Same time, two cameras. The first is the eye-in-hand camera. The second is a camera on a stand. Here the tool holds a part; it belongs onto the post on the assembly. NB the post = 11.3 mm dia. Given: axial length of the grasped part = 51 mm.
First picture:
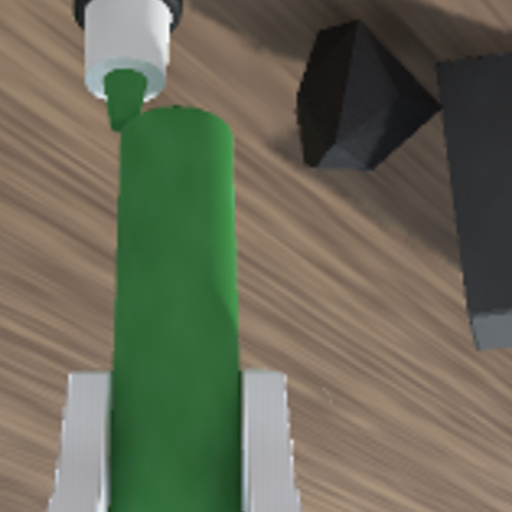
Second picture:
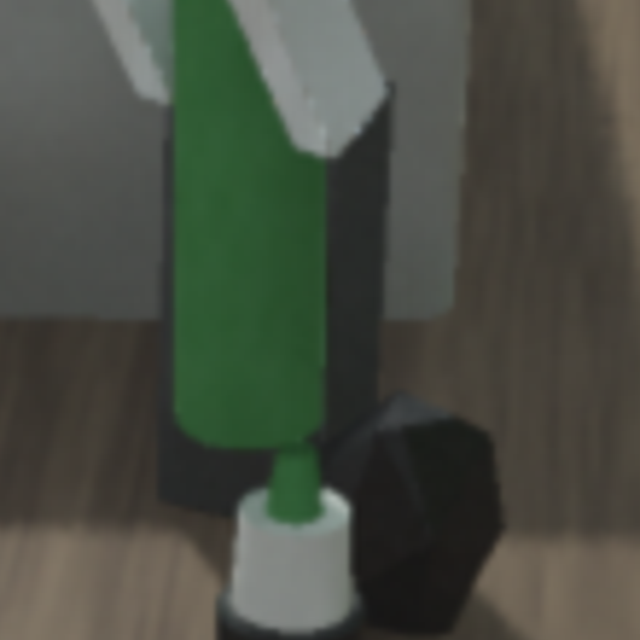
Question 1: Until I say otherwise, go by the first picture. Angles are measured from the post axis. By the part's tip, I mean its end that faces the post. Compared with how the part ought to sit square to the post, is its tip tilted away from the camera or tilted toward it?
Away from the camera
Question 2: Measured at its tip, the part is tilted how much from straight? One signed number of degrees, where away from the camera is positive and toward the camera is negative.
+2°
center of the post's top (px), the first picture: [123, 126]
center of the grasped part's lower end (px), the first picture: [176, 136]
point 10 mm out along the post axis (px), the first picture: [121, 198]
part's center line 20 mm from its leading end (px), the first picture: [176, 283]
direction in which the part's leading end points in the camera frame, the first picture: [-0.01, -0.80, 0.60]
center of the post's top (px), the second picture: [297, 449]
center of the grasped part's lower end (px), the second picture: [249, 416]
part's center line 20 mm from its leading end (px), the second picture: [249, 230]
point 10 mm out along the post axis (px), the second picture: [301, 355]
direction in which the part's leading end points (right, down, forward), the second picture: [0.11, 0.87, 0.48]
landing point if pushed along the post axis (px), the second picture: [249, 424]
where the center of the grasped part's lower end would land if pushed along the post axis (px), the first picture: [176, 130]
